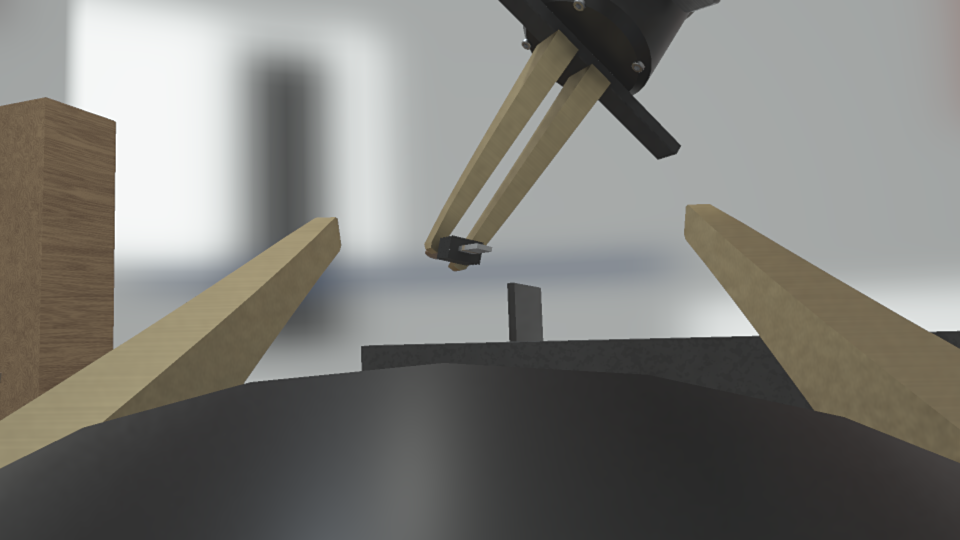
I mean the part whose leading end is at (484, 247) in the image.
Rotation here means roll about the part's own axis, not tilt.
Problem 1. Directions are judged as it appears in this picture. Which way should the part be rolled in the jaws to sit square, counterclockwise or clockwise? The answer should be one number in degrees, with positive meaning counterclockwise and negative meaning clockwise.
-25
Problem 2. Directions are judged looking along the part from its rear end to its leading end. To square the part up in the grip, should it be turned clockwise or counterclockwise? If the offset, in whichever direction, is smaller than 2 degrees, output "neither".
Counterclockwise
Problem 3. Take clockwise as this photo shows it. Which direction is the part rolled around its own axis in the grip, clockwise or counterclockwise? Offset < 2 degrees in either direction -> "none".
Counterclockwise
